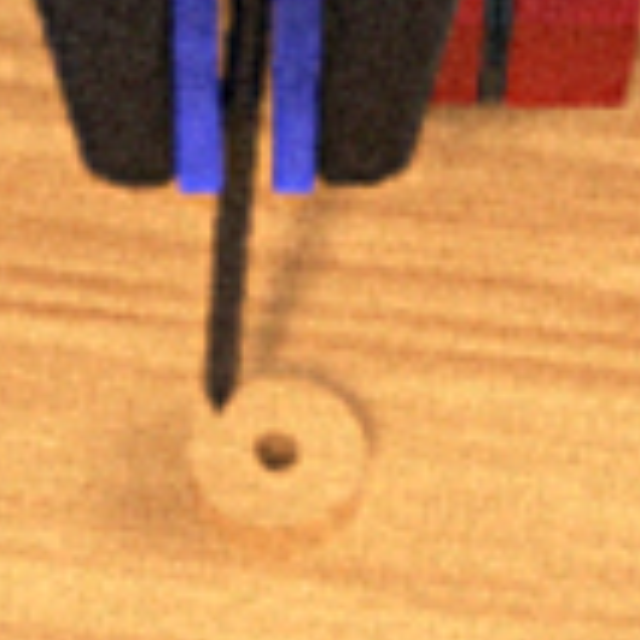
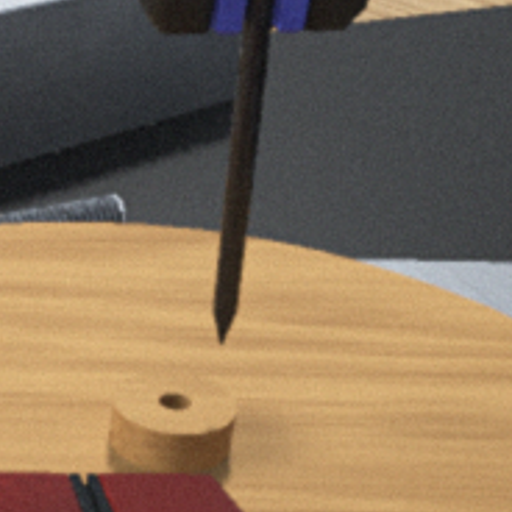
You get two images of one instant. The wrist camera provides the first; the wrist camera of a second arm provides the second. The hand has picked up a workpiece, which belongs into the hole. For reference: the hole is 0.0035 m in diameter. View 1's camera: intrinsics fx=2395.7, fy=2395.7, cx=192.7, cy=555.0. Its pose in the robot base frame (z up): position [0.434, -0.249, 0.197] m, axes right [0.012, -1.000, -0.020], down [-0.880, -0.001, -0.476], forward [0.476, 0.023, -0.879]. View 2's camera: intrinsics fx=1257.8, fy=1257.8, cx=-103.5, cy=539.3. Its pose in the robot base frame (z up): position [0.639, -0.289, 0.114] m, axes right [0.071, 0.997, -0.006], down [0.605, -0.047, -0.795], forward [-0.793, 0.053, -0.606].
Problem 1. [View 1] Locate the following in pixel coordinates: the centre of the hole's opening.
(276, 450)
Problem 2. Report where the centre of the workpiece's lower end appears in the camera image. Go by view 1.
(218, 413)
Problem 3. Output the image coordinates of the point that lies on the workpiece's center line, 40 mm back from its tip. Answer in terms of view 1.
(246, 42)
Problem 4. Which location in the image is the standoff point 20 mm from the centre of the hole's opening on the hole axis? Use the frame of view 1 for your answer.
(279, 297)
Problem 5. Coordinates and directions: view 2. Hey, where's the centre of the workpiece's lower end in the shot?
(221, 343)
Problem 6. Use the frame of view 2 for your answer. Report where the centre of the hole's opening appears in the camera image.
(174, 401)
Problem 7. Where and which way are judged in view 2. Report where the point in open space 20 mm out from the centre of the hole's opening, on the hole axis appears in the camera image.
(201, 225)
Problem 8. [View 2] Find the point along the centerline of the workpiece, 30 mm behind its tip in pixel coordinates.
(254, 49)
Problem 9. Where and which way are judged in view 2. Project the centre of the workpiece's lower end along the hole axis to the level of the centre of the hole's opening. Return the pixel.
(212, 396)
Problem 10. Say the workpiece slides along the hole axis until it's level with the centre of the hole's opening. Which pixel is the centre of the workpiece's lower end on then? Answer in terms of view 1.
(218, 459)
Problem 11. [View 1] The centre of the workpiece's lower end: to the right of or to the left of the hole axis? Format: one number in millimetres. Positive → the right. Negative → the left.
-4.3
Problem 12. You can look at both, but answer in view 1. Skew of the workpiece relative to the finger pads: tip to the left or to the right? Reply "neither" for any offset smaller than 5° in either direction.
neither
